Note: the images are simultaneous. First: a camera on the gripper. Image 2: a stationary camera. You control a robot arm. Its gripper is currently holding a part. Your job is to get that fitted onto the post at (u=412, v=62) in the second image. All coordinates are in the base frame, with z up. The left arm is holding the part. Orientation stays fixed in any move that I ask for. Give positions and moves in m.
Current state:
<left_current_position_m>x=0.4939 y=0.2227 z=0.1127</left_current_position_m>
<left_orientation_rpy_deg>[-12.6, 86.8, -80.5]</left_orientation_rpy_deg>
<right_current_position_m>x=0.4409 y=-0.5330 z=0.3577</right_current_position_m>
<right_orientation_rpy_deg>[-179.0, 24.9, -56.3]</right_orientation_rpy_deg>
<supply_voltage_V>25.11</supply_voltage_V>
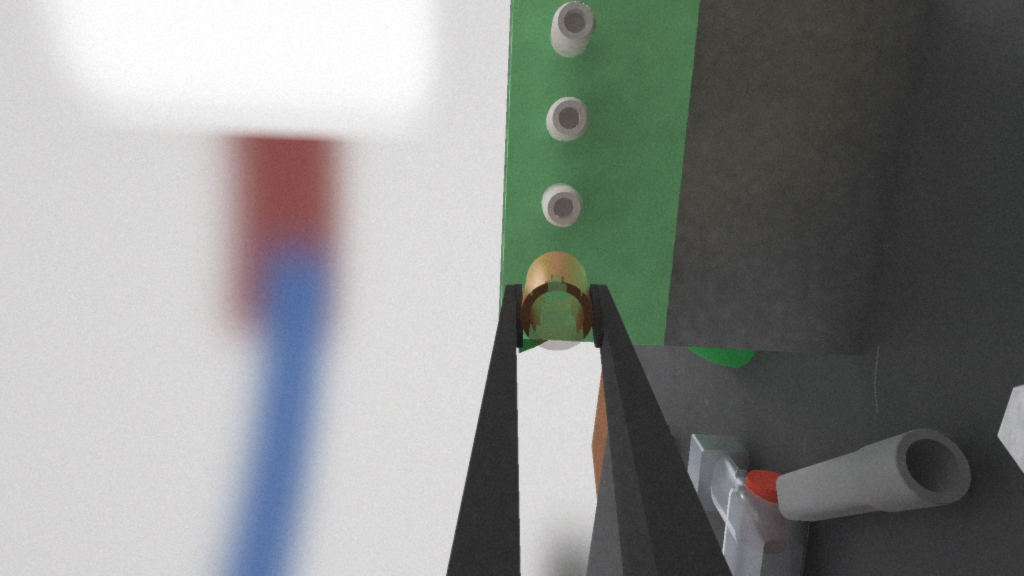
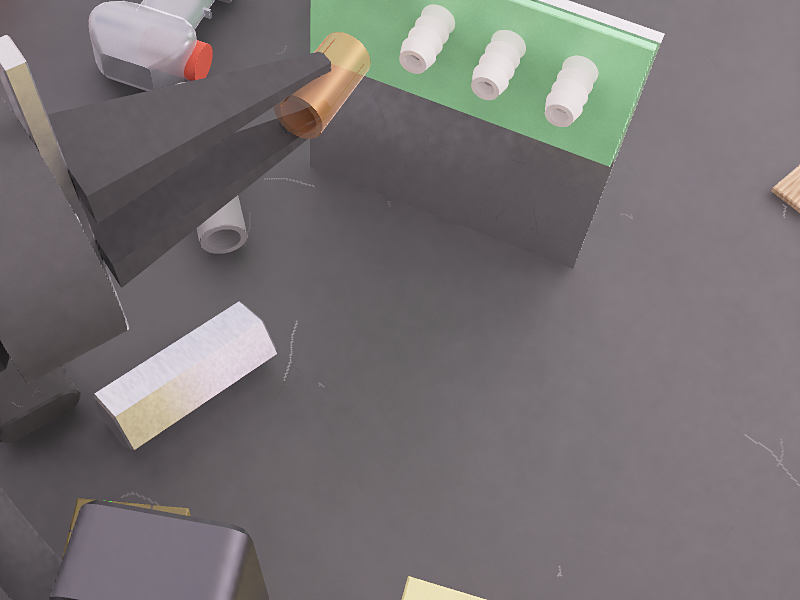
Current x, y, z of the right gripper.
x=0.4409 y=-0.5330 z=0.3577
